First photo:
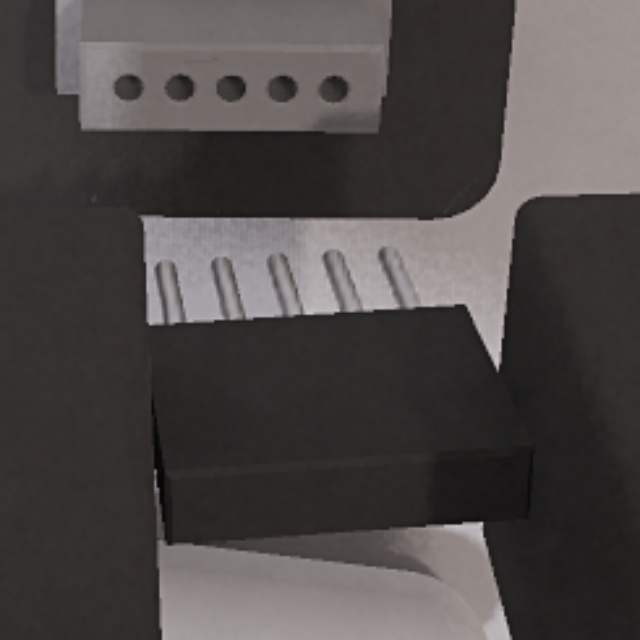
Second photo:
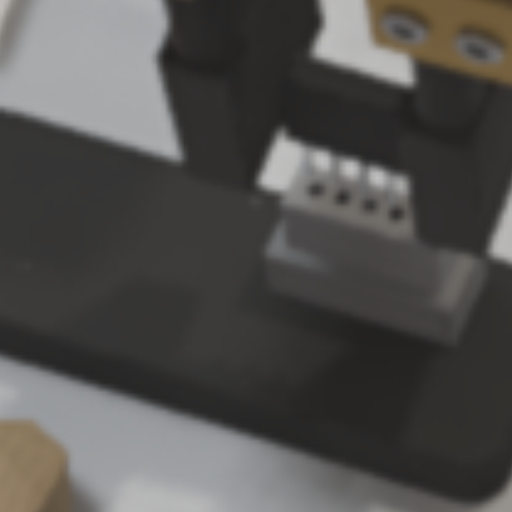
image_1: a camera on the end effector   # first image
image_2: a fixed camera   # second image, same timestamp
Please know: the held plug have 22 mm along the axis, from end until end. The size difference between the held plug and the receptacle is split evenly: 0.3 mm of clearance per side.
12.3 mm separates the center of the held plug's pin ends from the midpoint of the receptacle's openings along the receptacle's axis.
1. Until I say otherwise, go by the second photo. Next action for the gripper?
Tilt the held plug's back end 4° left, pivoting on its leading end. Shift the held plug 1 mm right and 6 mm to the far side. Then push it straight in.
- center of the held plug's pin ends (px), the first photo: (277,262)
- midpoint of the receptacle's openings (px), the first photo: (231,90)
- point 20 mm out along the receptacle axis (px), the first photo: (253,250)
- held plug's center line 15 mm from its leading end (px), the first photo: (324,415)
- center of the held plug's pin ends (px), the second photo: (363,190)
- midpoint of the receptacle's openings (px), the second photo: (369,205)
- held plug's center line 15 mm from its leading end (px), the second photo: (366,120)
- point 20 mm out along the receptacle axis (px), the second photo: (359,110)
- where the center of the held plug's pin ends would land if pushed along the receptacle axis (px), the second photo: (368,247)
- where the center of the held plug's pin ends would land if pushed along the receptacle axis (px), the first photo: (261,164)
